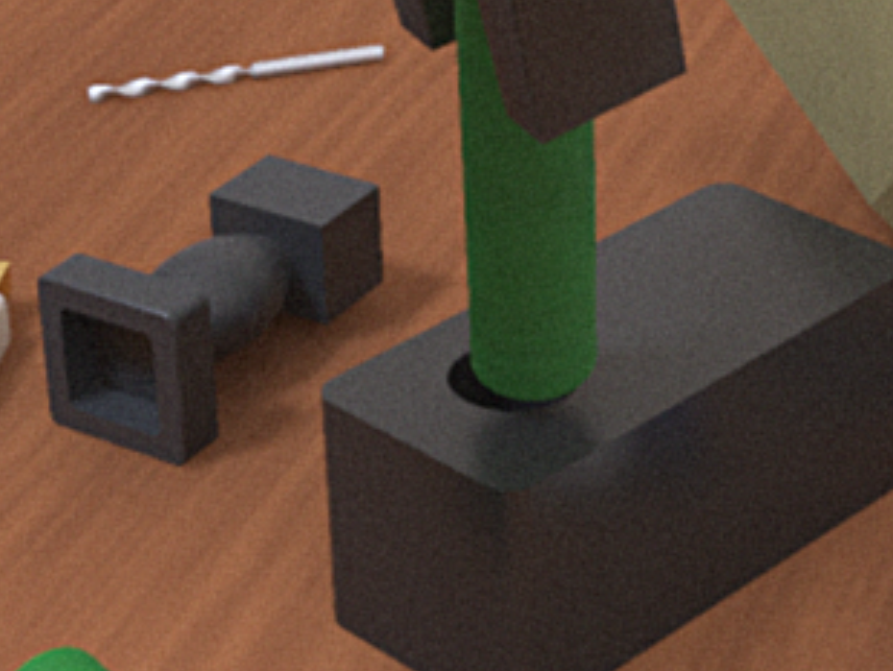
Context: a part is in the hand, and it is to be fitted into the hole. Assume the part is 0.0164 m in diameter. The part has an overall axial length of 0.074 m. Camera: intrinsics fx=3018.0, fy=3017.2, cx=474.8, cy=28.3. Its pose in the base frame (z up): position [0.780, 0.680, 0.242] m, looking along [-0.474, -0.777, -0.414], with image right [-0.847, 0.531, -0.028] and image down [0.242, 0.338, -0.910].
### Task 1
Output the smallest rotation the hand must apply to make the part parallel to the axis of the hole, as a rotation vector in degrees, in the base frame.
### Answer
[12, -8, 0]

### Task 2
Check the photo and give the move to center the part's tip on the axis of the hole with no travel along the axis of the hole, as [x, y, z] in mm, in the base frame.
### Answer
[-0.1, -5.1, 0.0]

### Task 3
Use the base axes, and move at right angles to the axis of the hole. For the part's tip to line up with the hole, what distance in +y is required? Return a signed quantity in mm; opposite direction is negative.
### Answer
-5.1

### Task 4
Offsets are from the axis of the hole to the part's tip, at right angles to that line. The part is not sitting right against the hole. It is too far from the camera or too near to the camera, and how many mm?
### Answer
Too near to the camera, by 4.4 mm.

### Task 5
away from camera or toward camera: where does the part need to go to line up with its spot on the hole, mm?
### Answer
away from camera, 4.4 mm

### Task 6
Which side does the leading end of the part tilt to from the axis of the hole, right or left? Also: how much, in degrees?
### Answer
0°

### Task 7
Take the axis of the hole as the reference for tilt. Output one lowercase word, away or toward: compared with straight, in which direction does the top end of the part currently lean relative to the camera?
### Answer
toward
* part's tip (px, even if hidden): (534, 365)
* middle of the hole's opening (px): (514, 376)
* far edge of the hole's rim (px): (513, 341)
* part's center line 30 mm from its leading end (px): (529, 193)
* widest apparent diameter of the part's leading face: 95 px
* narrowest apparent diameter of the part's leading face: 68 px
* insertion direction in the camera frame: [0.03, 0.91, 0.41]
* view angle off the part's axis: 45°
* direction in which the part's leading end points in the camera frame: [0.03, 0.78, 0.63]
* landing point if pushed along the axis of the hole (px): (534, 393)
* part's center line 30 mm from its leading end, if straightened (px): (529, 159)
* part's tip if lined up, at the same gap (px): (513, 348)
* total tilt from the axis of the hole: 15°
